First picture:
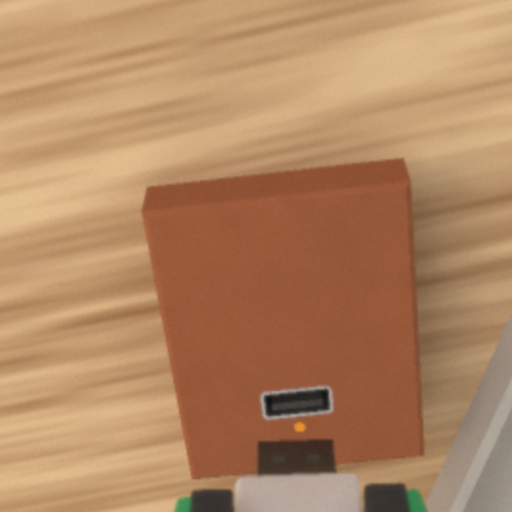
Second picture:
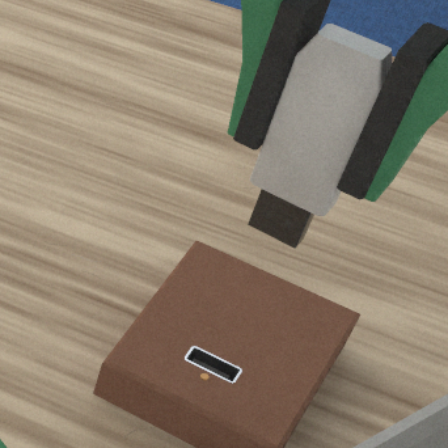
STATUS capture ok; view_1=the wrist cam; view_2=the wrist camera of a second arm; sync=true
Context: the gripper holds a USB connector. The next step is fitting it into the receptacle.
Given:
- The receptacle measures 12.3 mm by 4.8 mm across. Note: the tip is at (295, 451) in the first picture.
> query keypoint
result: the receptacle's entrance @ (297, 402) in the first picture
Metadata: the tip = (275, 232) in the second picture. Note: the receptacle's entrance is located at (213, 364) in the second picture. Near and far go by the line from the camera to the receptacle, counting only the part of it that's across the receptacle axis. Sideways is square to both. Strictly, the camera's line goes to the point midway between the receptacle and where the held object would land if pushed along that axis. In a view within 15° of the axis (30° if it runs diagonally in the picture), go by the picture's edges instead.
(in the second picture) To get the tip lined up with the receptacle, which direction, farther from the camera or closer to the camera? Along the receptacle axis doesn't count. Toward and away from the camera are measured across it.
closer
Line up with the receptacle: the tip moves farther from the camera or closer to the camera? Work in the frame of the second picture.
closer
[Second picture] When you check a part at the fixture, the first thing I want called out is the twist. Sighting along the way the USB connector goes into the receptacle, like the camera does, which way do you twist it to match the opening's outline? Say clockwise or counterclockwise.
counterclockwise
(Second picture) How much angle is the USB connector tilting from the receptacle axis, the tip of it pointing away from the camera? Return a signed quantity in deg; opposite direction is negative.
0
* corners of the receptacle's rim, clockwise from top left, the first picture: (263, 395), (328, 388), (330, 410), (266, 417)
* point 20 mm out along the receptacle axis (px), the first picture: (300, 459)
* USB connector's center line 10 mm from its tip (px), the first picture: (297, 486)
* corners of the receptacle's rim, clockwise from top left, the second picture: (194, 347), (240, 369), (232, 381), (186, 358)
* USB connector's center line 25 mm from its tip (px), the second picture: (310, 146)
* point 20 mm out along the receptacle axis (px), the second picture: (235, 309)
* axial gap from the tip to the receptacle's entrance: 36 mm
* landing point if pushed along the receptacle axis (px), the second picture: (231, 336)
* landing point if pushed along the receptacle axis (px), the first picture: (290, 347)
